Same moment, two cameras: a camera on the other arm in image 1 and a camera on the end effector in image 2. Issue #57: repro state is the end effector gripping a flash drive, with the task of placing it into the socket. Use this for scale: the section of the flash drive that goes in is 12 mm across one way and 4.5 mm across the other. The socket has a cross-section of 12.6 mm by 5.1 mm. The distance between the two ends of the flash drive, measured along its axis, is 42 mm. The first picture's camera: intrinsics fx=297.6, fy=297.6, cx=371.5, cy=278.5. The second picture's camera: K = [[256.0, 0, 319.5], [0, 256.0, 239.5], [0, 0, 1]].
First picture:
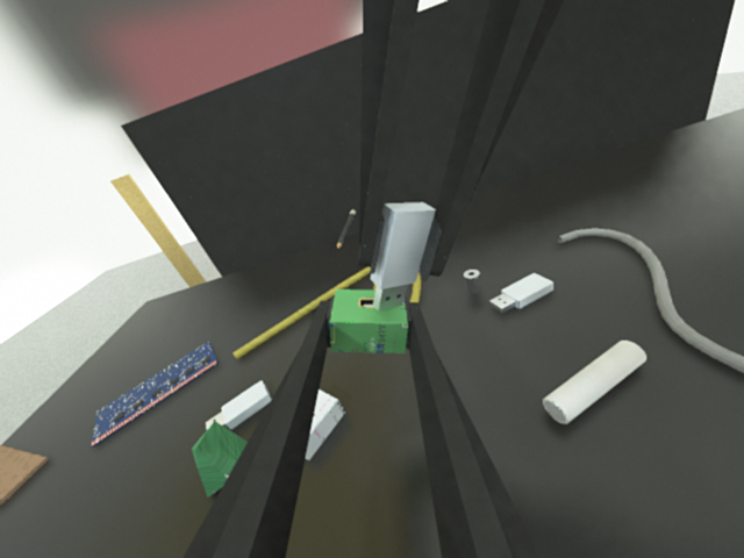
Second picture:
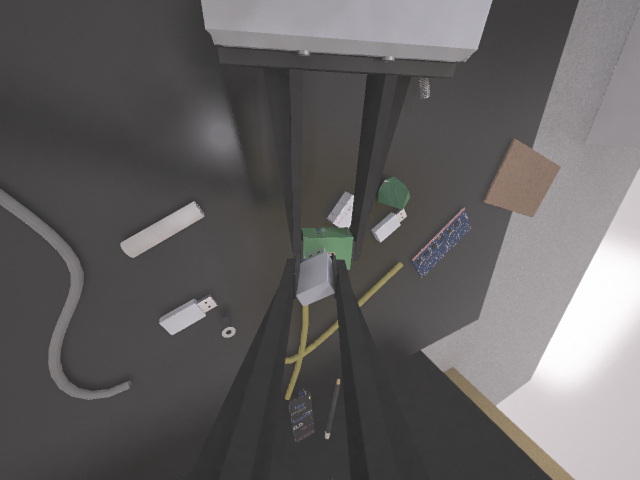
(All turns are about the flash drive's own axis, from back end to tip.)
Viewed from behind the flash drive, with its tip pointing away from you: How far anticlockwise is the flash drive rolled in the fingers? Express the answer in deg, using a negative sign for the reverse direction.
29.5
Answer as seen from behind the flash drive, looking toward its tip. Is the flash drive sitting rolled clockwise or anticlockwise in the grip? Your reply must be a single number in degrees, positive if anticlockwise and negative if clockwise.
29.5
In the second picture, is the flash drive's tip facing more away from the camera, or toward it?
away
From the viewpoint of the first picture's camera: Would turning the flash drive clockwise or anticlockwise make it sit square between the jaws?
clockwise
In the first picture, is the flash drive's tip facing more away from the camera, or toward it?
away
